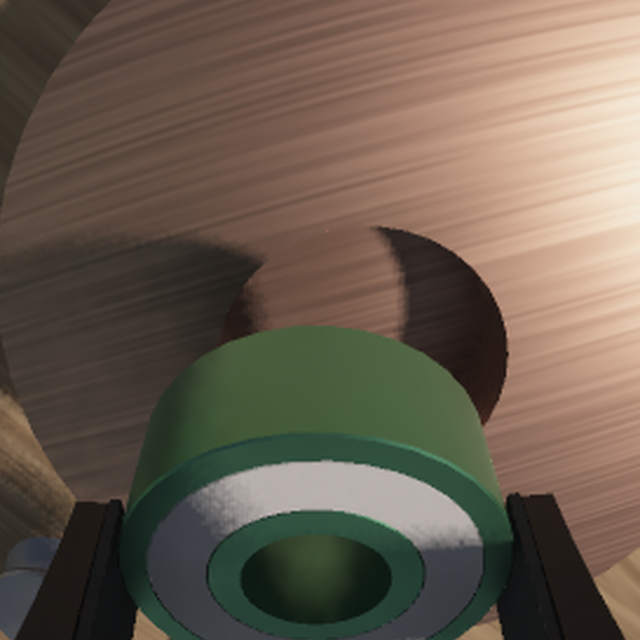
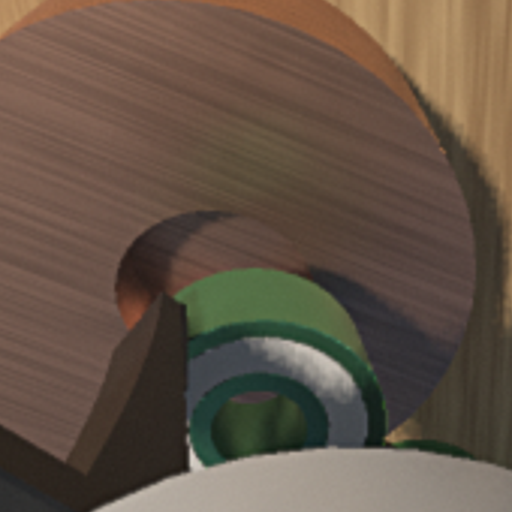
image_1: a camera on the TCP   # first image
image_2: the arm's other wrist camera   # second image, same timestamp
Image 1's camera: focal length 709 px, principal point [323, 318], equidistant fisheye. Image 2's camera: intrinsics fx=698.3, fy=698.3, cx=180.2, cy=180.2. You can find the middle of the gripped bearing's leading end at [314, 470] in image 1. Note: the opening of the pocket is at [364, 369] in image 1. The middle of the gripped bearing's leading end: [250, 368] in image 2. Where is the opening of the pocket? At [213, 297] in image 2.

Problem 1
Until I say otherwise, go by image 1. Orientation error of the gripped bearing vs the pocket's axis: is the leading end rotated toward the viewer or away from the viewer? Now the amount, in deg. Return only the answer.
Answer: 9° toward
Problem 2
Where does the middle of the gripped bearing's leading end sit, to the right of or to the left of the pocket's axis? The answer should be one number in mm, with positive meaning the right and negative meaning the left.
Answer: -9
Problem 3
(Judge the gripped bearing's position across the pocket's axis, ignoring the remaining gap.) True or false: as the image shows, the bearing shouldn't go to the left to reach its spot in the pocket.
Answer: True
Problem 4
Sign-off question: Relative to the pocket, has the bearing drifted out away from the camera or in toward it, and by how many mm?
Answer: Out away from the camera, 4 mm
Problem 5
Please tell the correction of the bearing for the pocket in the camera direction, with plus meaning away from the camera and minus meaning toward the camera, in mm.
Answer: -4 mm
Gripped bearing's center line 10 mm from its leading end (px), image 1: [315, 525]
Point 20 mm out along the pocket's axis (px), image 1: [375, 435]
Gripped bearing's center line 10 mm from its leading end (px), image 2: [254, 399]
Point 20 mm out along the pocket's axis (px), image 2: [206, 355]
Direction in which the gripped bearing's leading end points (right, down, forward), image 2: [0.01, -0.35, 0.94]
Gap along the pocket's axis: 21 mm
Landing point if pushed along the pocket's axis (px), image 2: [252, 305]
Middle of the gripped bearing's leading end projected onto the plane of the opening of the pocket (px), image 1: [313, 395]
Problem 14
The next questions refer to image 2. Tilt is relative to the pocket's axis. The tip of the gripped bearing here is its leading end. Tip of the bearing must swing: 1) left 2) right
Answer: 2
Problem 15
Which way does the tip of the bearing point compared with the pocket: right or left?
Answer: Left
